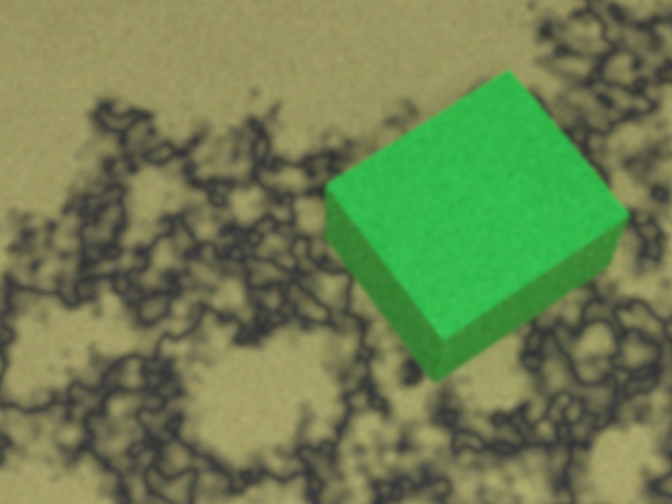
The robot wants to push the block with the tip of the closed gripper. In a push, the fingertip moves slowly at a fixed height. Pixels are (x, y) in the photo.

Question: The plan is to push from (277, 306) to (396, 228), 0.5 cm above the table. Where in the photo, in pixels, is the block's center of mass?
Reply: (471, 226)

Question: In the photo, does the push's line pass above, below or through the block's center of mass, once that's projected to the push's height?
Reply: Above it

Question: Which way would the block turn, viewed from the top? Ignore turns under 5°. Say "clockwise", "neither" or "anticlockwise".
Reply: clockwise
